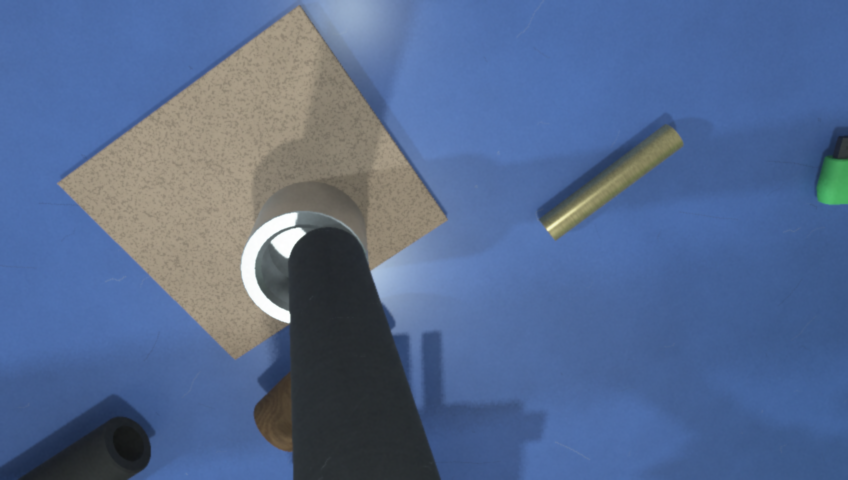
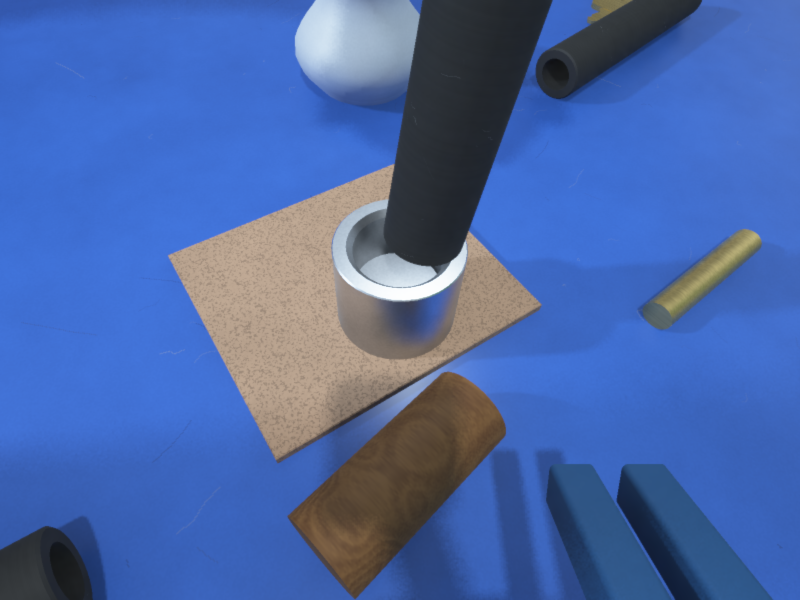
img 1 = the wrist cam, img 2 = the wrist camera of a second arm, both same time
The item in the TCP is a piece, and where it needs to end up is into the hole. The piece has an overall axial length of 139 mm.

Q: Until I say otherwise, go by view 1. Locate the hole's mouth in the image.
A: (305, 270)

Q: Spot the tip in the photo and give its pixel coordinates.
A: (327, 262)

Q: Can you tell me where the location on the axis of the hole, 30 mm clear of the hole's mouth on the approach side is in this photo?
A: (298, 314)

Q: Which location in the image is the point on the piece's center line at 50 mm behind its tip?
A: (341, 341)

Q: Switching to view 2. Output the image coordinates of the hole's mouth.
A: (399, 245)

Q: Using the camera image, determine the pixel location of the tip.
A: (423, 234)

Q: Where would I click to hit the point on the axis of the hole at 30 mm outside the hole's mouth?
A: (404, 170)

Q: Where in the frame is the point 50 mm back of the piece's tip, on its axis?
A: (461, 91)

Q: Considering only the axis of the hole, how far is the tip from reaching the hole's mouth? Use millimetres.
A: 1.5 mm

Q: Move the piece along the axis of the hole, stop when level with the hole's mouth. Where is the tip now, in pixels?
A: (423, 238)

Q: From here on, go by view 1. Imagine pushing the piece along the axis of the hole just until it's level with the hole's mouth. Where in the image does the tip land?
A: (327, 260)

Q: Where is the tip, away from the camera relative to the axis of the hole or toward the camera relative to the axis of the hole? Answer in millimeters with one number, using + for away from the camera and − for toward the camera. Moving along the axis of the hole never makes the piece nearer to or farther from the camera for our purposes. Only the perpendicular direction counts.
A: -4.7

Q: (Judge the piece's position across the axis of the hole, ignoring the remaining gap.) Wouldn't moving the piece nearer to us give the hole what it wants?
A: No

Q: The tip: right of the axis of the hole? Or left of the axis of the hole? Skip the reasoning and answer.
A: Right

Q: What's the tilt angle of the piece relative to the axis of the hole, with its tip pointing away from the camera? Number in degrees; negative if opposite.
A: 1.2
